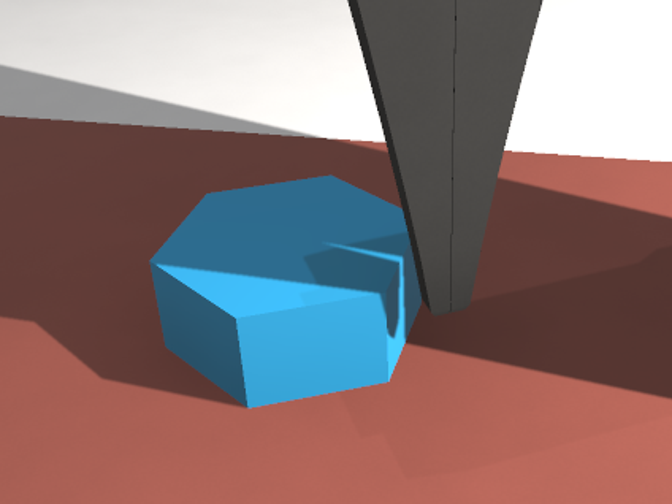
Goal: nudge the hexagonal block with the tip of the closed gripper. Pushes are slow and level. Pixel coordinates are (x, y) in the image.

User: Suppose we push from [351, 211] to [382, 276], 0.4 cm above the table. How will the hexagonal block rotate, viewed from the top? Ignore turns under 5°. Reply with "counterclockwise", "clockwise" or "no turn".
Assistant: clockwise
